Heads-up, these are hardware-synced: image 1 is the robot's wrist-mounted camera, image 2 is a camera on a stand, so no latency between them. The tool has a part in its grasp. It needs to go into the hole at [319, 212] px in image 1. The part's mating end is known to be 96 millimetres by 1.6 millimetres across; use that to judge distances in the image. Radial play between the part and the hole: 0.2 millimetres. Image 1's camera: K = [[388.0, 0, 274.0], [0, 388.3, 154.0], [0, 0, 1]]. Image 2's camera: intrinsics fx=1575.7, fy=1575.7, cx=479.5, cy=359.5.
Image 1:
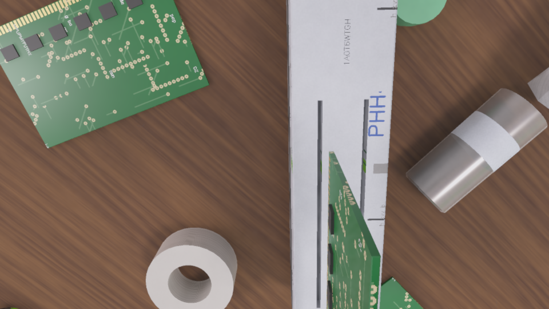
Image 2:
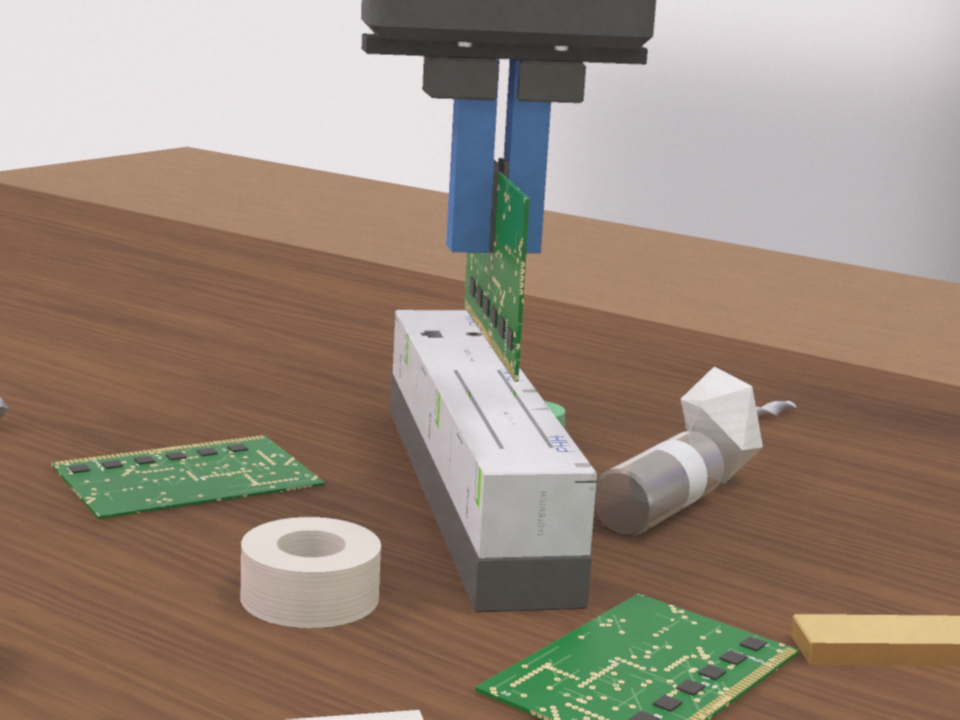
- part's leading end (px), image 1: [329, 277]
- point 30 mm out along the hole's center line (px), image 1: [327, 248]
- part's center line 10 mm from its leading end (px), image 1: [332, 294]
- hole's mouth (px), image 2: [476, 406]
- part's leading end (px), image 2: [489, 342]
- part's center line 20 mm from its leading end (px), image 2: [492, 289]
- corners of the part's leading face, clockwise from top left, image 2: [465, 309], [469, 309], [517, 379], [512, 379]
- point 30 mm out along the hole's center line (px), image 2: [481, 331]
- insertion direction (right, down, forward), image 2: [-0.06, 0.96, 0.28]
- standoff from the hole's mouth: 29.2 mm
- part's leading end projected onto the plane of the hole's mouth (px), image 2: [484, 416]
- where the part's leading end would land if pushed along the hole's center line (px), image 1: [320, 238]
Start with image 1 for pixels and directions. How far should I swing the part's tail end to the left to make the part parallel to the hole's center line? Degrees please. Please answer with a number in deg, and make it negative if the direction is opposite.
-1
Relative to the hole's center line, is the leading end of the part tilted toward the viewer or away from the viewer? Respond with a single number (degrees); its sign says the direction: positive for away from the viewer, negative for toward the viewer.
-1
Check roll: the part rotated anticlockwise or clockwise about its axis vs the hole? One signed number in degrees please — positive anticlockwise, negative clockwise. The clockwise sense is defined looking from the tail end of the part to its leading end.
0
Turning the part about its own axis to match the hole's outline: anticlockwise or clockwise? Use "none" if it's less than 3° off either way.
none
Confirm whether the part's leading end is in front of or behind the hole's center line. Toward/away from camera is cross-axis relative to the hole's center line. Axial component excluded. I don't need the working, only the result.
behind
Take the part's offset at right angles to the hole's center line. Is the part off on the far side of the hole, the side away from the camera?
Yes
